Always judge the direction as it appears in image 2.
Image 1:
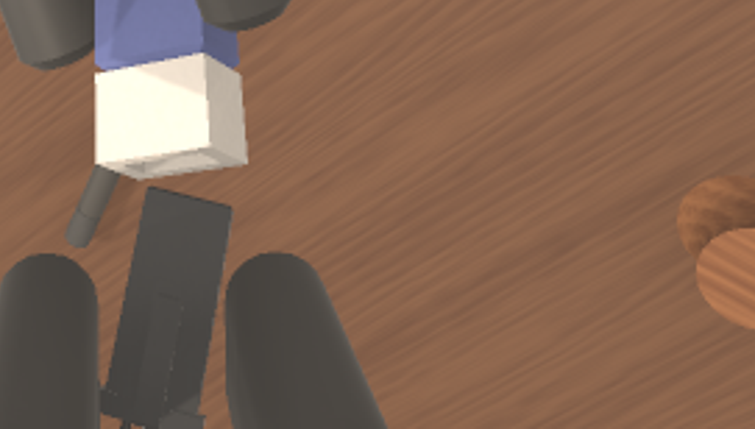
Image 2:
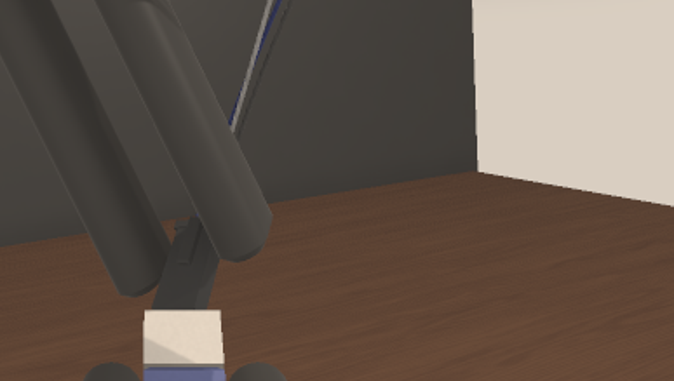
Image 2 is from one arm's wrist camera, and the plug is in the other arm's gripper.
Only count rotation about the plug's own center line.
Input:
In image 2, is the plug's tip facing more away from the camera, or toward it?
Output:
toward
